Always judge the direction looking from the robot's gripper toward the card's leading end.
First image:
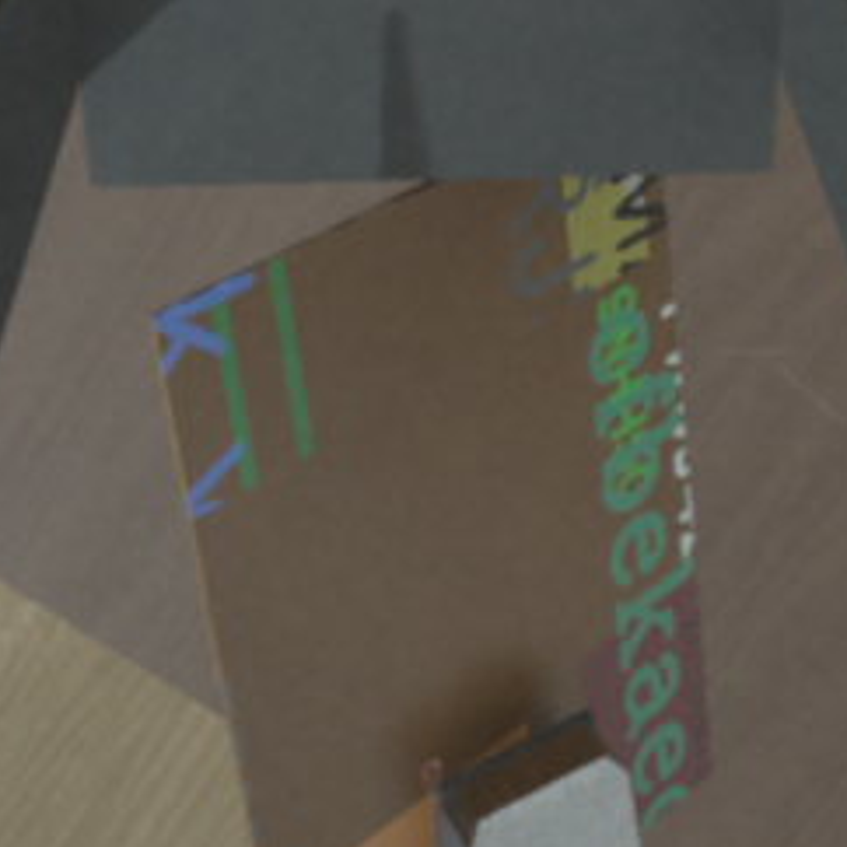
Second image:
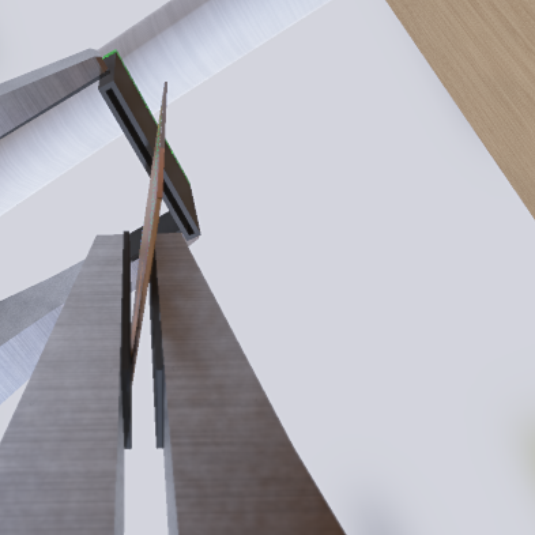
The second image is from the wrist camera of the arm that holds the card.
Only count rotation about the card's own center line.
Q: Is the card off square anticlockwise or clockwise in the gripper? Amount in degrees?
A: clockwise, 9 deg
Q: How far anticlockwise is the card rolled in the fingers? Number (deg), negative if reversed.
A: -9
